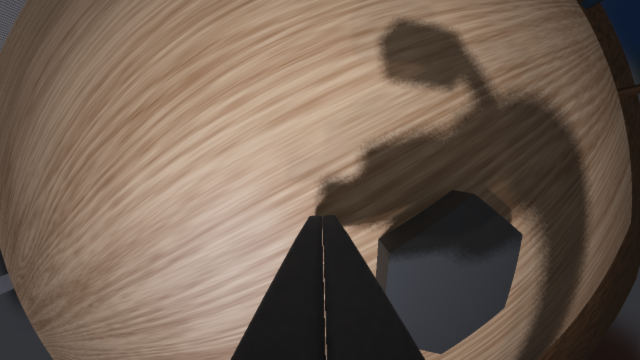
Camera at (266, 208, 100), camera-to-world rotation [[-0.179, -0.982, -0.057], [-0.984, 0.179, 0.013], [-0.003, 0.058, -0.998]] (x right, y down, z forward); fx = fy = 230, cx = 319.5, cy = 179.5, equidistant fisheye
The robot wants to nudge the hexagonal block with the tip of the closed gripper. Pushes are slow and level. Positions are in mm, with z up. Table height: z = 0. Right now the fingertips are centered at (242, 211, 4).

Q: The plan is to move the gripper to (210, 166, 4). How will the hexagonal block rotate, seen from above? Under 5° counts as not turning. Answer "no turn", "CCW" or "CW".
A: no turn

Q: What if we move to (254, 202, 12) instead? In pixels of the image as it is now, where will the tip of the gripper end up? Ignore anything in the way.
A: (339, 194)

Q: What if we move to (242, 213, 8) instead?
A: (318, 226)
